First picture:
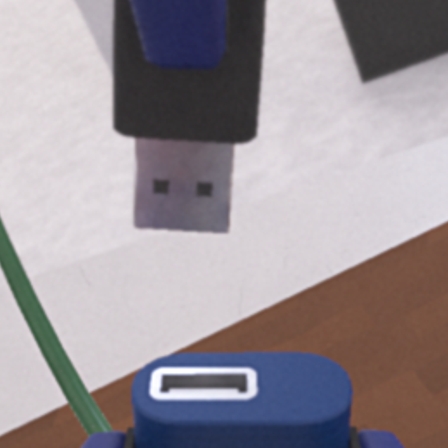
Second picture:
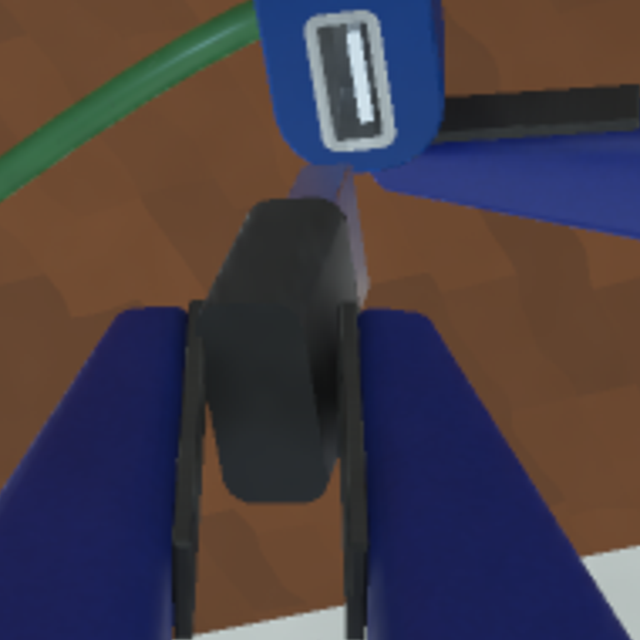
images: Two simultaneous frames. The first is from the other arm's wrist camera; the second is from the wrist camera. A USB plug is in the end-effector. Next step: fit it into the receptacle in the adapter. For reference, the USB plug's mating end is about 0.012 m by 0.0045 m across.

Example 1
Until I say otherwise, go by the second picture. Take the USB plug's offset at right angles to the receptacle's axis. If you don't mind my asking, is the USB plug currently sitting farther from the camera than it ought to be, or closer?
farther
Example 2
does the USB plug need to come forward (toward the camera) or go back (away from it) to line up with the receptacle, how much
forward, 2.2 mm
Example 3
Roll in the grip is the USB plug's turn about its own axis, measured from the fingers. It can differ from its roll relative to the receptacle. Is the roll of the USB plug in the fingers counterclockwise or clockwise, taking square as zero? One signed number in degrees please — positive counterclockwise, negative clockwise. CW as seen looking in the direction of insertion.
+9
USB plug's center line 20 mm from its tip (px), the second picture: (289, 339)
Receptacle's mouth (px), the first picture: (203, 383)
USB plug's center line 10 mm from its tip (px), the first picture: (184, 147)
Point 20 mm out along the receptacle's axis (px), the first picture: (199, 258)
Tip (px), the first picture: (181, 225)
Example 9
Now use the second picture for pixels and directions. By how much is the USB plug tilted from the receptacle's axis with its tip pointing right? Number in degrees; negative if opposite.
+7
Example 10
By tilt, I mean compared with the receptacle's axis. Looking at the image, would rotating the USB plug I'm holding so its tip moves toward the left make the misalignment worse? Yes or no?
No
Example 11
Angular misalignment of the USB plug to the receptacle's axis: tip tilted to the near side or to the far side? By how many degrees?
2 deg to the far side
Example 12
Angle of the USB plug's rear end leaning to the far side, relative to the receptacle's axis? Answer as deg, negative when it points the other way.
-2
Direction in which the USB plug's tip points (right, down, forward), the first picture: [-0.06, 0.86, 0.50]
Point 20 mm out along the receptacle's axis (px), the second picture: (339, 179)
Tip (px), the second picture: (335, 226)
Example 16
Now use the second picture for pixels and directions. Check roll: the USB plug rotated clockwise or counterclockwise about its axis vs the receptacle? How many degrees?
0 deg
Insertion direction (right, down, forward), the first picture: [0.01, 0.80, 0.60]
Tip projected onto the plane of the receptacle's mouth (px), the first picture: (188, 381)
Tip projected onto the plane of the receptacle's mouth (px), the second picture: (349, 102)
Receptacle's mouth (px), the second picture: (350, 82)
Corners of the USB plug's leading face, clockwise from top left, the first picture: (135, 216), (229, 221), (229, 234), (132, 229)
